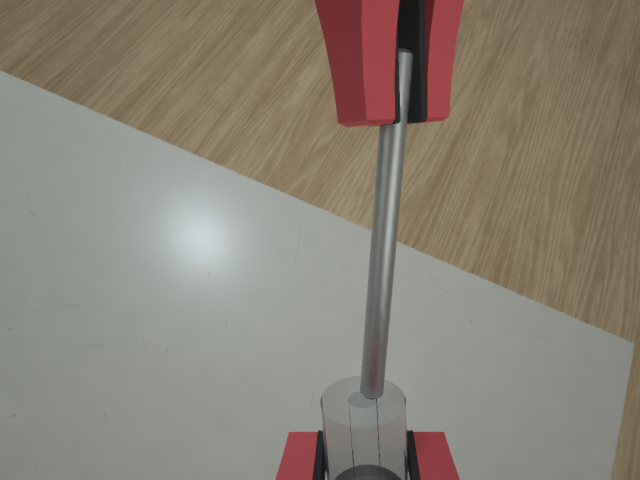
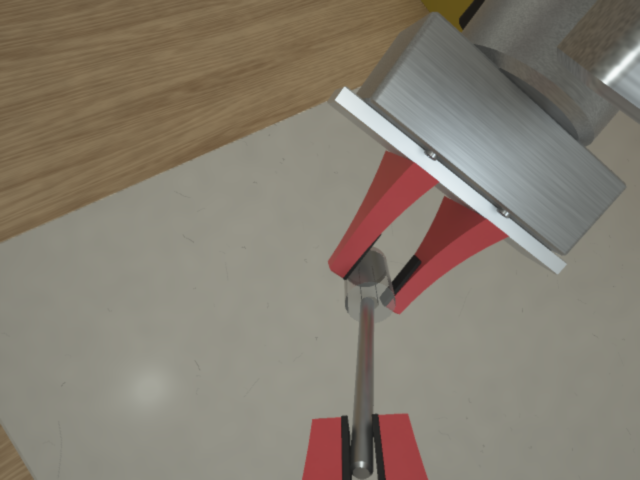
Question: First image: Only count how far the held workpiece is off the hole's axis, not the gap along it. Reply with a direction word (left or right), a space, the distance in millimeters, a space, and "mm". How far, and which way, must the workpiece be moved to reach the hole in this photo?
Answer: left 1.9 mm
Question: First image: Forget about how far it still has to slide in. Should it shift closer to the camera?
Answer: No
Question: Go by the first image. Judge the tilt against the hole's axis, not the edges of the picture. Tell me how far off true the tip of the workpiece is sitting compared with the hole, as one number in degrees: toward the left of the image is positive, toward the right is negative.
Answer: 7°
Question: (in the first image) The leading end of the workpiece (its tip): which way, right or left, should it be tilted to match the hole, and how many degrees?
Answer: Right, 7°
